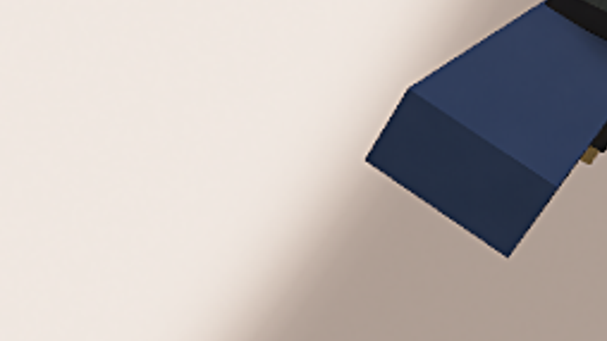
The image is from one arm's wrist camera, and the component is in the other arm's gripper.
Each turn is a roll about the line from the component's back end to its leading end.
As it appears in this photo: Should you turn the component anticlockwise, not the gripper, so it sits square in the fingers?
yes
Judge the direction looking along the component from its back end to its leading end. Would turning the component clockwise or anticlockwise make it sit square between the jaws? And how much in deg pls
clockwise, 6 degrees
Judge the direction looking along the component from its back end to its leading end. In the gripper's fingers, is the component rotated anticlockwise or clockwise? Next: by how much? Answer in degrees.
anticlockwise, 6 degrees
